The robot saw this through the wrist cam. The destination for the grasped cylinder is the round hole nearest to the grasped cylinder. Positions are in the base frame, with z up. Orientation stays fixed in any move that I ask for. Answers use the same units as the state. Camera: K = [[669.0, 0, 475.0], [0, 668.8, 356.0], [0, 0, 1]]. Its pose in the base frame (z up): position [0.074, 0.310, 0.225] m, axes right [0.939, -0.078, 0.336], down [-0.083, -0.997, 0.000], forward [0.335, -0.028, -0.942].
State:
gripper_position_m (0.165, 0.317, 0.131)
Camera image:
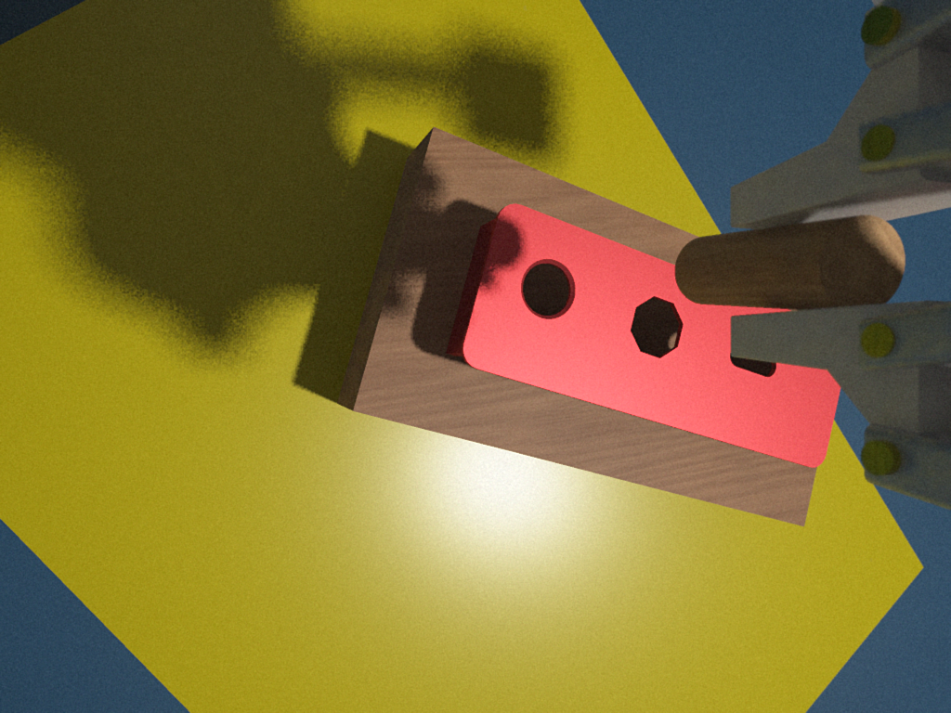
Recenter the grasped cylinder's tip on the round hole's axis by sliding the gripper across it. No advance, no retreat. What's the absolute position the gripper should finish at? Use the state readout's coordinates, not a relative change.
(0.155, 0.319, 0.131)
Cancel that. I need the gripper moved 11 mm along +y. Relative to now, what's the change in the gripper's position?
(0.000, 0.011, 0.000)
